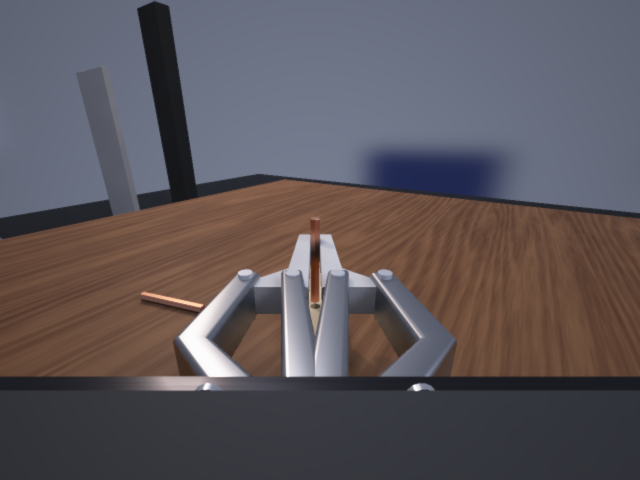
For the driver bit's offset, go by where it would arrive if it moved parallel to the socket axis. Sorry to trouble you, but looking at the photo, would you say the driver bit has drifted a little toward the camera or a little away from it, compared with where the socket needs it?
away
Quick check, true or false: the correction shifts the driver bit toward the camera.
True
